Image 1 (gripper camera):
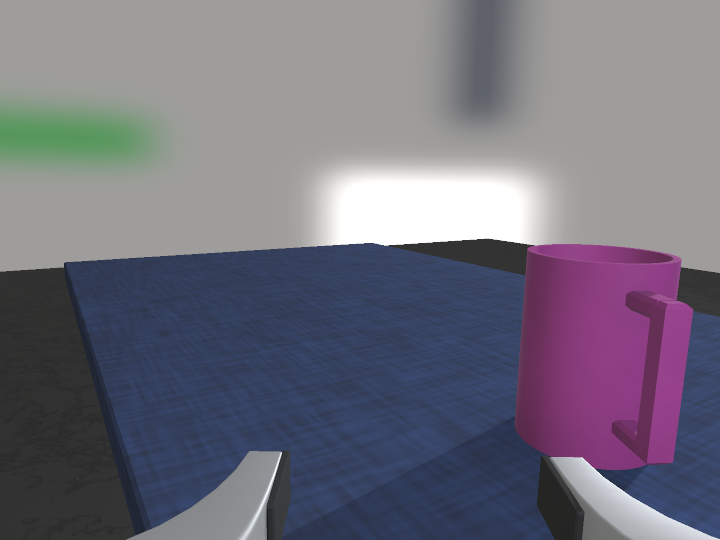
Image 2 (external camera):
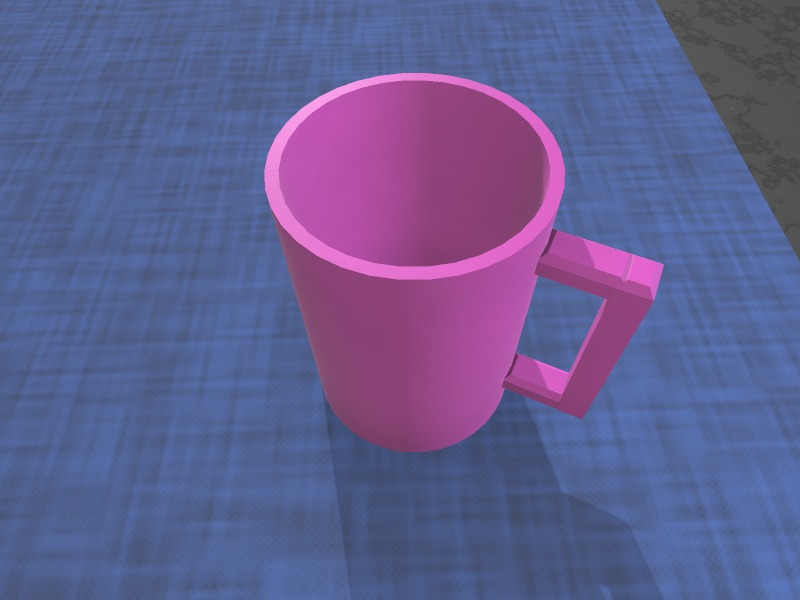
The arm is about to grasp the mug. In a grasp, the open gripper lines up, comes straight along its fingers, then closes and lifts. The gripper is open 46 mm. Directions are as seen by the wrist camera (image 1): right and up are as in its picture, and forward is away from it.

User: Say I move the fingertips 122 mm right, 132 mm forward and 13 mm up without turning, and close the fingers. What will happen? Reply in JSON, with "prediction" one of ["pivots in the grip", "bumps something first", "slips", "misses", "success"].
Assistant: {"prediction": "success"}

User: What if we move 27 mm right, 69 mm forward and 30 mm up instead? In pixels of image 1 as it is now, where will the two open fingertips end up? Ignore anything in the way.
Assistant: (405, 296) and (549, 299)
